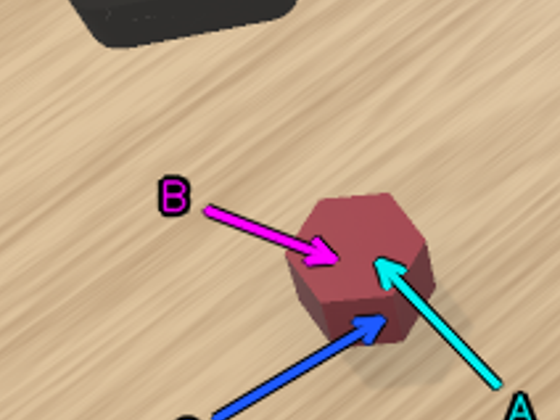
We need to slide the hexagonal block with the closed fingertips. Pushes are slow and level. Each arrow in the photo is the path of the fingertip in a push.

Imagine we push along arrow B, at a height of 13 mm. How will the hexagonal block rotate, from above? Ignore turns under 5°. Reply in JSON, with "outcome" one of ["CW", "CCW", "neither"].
{"outcome": "neither"}
